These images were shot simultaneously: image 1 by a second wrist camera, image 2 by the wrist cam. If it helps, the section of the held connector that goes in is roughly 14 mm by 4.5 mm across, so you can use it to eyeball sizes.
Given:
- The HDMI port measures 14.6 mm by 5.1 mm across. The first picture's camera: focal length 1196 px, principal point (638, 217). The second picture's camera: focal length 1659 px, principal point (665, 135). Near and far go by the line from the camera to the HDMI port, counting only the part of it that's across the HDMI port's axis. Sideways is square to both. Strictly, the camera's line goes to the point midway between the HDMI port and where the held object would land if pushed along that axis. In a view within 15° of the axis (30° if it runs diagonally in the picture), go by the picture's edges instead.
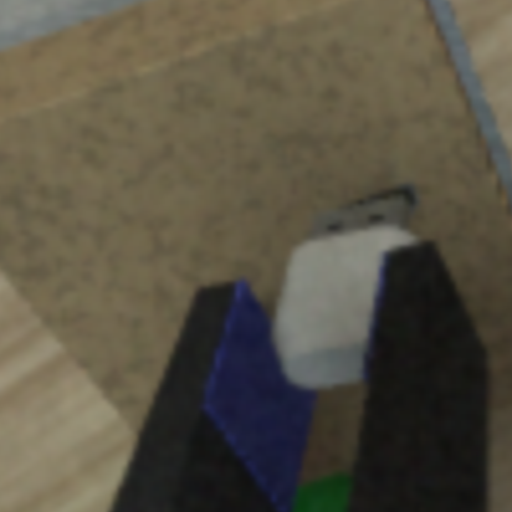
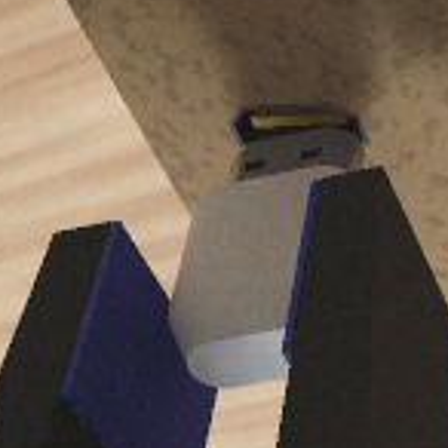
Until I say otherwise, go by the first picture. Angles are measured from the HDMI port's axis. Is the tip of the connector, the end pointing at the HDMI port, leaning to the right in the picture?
Yes
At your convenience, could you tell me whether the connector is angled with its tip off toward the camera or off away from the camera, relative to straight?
Toward
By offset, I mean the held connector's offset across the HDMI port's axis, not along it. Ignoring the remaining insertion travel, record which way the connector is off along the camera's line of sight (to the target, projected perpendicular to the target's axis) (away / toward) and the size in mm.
Toward, 1.6 mm
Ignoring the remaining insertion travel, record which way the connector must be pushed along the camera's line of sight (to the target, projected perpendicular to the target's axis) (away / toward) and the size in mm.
Away, 1.6 mm
